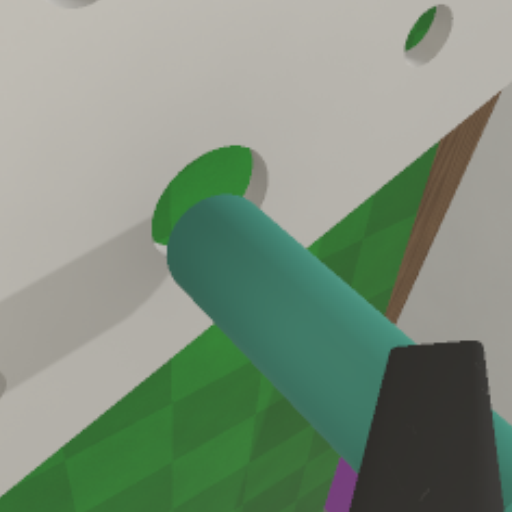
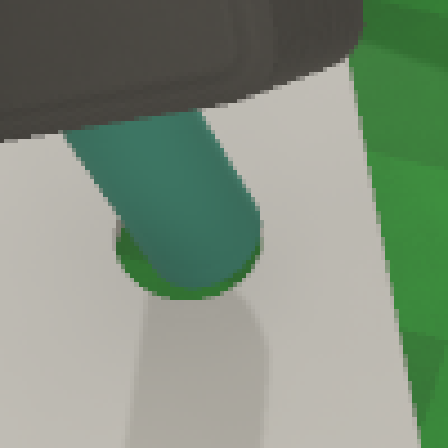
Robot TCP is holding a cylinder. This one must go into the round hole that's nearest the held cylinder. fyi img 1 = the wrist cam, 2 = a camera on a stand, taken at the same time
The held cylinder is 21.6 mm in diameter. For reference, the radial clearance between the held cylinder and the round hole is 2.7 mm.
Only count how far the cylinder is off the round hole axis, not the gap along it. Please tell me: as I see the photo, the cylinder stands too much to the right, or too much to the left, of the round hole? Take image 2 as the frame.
Too much to the right
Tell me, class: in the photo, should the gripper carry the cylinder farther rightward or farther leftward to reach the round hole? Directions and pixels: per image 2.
It should carry it farther leftward.
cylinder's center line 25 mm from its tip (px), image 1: (284, 309)
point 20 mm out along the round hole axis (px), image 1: (277, 273)
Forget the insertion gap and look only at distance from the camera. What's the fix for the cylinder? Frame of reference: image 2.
Move it away from the camera.
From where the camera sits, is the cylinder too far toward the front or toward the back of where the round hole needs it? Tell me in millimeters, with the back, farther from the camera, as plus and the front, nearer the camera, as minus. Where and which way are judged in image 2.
-4.0 mm
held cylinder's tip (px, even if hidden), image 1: (217, 245)
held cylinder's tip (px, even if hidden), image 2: (205, 236)
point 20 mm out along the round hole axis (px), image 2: (185, 169)
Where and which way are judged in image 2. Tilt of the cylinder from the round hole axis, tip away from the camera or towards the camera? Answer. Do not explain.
away
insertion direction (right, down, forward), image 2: [0.03, 0.73, 0.68]
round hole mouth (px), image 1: (212, 206)
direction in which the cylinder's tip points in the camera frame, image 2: [0.34, 0.66, 0.67]
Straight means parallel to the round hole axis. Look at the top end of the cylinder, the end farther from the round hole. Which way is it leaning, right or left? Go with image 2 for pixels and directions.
Left
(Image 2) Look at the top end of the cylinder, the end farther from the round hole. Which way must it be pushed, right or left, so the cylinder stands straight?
Right
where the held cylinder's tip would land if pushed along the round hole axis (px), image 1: (199, 227)
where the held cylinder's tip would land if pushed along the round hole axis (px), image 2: (206, 254)
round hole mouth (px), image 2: (188, 236)
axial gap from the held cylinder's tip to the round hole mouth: 5.4 mm
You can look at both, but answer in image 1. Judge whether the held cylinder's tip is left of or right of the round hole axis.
left
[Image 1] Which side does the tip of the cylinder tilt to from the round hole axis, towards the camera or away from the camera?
away
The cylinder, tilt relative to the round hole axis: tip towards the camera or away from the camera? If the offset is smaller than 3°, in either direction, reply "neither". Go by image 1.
away
